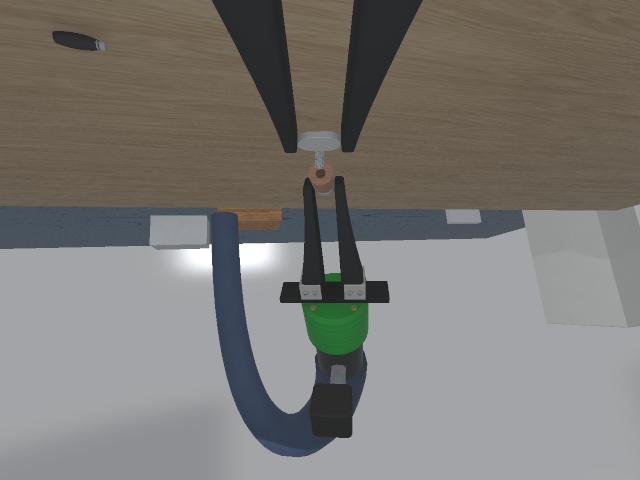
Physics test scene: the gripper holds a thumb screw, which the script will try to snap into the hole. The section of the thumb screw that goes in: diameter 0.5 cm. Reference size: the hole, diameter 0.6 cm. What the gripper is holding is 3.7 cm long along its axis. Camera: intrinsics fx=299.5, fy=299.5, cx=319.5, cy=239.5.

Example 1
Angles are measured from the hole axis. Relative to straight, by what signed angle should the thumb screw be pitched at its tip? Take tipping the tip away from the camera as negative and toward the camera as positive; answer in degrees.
+2°
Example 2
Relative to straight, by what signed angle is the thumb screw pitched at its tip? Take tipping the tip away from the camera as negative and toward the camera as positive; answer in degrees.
-2°
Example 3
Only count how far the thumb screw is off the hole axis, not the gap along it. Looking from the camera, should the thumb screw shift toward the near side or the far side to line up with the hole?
Near side
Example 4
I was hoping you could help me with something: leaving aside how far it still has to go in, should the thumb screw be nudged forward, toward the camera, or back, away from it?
forward
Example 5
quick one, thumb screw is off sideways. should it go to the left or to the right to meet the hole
to the left
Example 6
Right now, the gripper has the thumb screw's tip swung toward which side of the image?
Left
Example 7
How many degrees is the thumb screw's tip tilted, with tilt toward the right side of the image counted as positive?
-6°
